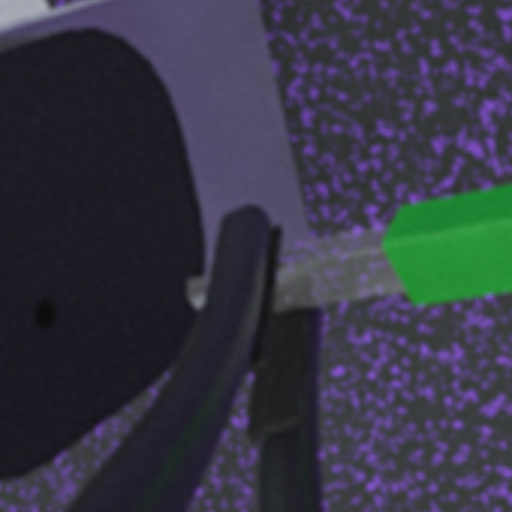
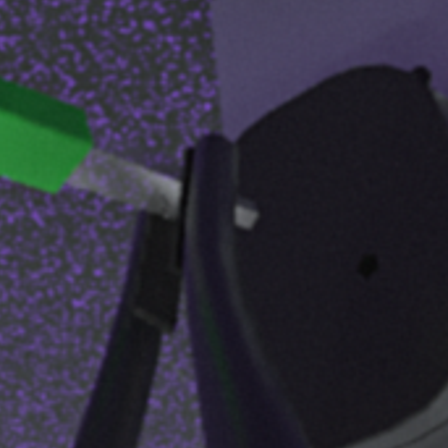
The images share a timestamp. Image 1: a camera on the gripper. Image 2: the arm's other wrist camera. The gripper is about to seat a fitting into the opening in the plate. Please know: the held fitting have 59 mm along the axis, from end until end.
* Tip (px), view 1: [196, 292]
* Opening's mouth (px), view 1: [45, 314]
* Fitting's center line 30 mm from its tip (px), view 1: [416, 254]
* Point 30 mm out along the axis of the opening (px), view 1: [242, 312]
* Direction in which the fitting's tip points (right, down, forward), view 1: [-0.83, 0.23, 0.51]
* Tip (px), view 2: [249, 216]
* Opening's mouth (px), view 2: [367, 265]
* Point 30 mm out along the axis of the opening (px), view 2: [232, 196]
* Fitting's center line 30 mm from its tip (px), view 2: [62, 148]
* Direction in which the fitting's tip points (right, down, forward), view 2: [0.73, 0.38, 0.57]
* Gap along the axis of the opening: 23.8 mm
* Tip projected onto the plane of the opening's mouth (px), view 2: [354, 268]
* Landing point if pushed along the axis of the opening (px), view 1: [43, 295]
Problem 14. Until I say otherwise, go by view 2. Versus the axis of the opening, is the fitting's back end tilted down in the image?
Yes
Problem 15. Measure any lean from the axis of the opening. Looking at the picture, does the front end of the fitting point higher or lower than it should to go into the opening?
higher
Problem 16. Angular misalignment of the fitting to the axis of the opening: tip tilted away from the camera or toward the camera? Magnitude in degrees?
Toward, 5 degrees
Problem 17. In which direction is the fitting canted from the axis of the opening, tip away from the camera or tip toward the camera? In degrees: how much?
Toward, 5 degrees
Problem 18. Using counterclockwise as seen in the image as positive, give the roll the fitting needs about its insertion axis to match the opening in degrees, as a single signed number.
-17
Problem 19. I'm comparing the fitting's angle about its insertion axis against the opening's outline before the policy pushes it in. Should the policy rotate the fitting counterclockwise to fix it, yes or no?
No.
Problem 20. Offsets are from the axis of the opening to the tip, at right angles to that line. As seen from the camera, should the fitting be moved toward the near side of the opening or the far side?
near
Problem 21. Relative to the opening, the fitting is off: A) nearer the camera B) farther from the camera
B
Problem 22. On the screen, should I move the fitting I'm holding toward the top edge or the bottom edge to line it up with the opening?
top
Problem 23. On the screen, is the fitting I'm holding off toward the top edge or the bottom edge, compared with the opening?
bottom
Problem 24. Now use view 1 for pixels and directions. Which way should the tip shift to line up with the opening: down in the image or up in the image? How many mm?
Down, 2.3 mm
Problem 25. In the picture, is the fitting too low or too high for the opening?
It's too high in the picture.
